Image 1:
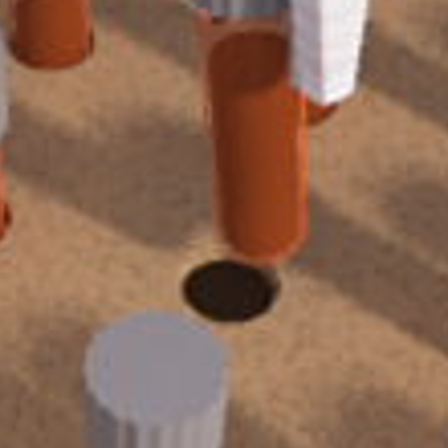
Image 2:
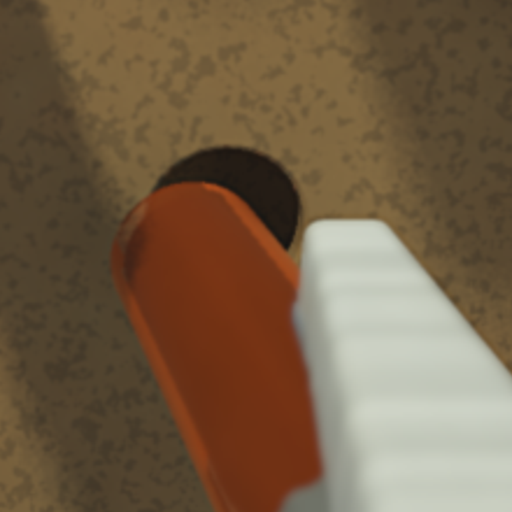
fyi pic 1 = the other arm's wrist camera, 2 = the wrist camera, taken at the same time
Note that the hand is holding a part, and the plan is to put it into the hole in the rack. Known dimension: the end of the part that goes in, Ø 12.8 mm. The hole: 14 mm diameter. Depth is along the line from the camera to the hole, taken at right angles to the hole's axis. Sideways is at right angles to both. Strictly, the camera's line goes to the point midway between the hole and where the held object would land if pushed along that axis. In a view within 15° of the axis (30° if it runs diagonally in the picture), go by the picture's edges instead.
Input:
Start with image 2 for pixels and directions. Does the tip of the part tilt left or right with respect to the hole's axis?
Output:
Left
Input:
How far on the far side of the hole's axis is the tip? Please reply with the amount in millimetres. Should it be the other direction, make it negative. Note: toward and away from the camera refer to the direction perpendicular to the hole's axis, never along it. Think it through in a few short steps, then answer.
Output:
Image 2: tip at (185, 252), hole at (225, 226)
Image 1: tip at (260, 234), hole at (228, 283)
Let g be the gap along the axis, d the offset away from image 2's camera, and s the offset to the right in image 2
s ≈ -4.0 mm
In image 2 it looks 0.5 mm out along the axis: 0.32 g + 0.94 d + 0.05 s = 0.5
In image 1 it looks 7.2 mm out along the axis: 0.64 g + 0.36 d - 0.68 s = 7.2
Solving: g = 8.1 mm, d = -2.0 mm
Answer: -2.0
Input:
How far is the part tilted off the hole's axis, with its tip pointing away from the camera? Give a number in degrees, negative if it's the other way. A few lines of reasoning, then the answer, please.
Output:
If it were straight, the part would be seen about 19° from end-on
It's seen about 25° from end-on
Its back end leans 25 - 19 = 6° away from the camera, so its tip points towards the camera
Answer: -6
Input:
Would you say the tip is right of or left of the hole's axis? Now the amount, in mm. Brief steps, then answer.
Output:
Tip at (185, 252), hole at (225, 226)
Gap along the axis ≈ 8.1 mm
Pushed straight in, it lands at (174, 223)
Its miss has a component of 45.9 px left
Scale that way ≈ 11.39 px/mm
Offset = 45.9 / 11.39 = 4.0 mm
Answer: Left, 4.0 mm
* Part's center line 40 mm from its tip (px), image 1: (249, 13)
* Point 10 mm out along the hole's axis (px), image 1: (233, 237)
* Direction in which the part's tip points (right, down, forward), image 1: [0.08, 0.58, 0.81]
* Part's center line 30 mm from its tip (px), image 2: (295, 431)
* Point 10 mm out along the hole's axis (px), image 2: (243, 262)
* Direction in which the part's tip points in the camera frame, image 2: [-0.12, -0.29, 0.95]
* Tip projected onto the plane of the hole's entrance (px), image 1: (255, 272)
